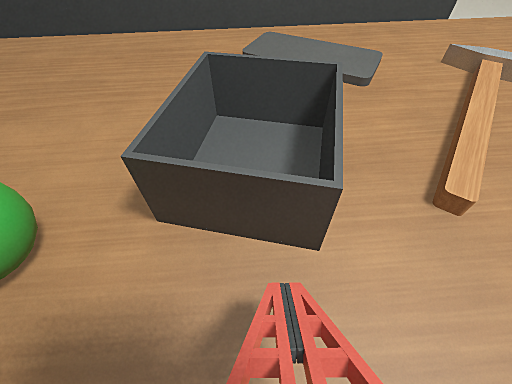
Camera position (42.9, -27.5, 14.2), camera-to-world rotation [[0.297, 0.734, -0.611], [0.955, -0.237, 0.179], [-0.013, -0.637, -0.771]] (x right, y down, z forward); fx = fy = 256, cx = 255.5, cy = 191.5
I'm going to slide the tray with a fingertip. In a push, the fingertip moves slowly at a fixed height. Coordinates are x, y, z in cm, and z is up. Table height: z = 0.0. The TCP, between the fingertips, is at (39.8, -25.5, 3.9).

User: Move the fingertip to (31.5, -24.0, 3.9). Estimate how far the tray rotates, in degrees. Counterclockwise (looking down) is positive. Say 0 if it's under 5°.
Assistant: 0

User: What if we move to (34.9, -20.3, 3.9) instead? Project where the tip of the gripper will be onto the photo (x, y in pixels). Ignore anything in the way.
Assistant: (340, 174)

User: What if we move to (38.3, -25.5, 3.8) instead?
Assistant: (271, 256)

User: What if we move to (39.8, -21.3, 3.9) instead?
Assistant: (376, 258)

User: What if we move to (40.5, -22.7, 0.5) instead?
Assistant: (337, 308)
